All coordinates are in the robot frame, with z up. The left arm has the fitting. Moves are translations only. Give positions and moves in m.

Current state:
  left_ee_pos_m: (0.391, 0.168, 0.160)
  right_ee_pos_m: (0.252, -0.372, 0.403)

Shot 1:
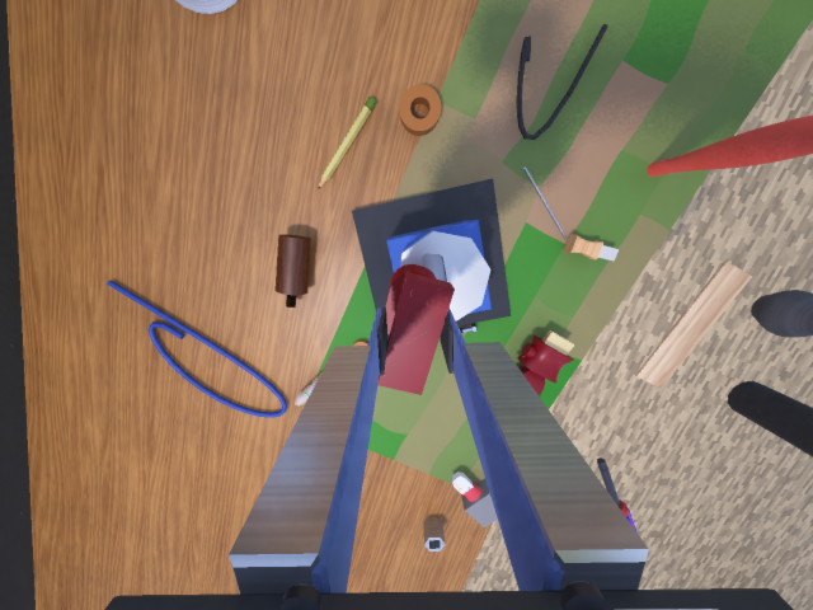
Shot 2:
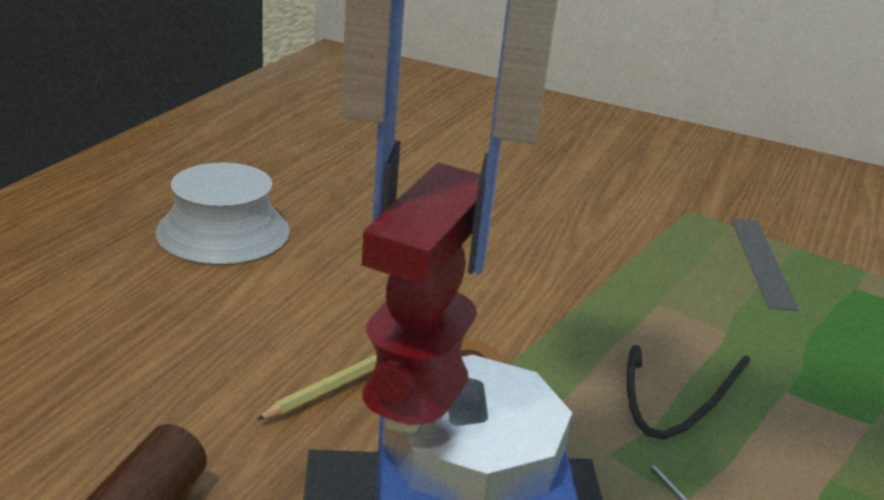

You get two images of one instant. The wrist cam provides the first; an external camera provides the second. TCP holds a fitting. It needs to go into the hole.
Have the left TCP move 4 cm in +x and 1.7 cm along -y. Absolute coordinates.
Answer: (0.431, 0.151, 0.160)
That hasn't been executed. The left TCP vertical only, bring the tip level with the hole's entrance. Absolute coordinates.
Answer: (0.391, 0.168, 0.159)
